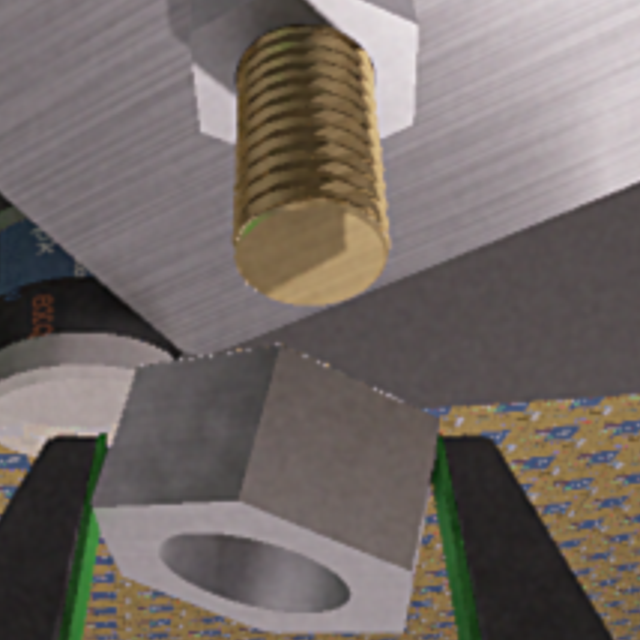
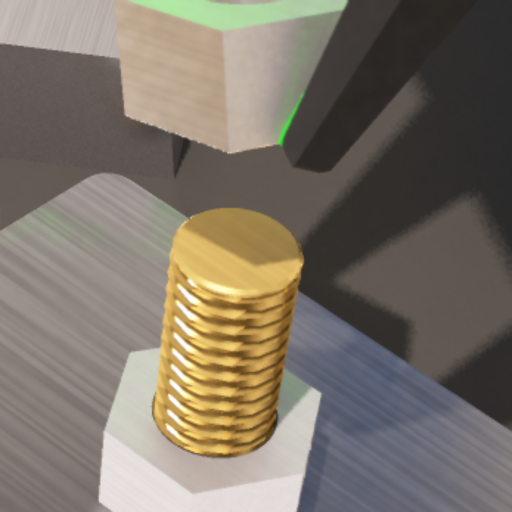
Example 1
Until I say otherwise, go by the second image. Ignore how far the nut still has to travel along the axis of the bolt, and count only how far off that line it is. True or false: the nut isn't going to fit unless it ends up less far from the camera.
True
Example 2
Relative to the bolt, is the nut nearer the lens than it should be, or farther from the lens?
Farther
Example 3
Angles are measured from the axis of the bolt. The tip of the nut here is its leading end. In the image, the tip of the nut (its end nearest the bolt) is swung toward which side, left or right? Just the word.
right
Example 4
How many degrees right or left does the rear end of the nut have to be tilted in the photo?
10° right.
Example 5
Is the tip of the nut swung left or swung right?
It's swung right.
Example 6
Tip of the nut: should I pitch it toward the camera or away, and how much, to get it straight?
Away, 11°
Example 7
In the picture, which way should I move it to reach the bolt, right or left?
right
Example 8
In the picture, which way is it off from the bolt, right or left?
left
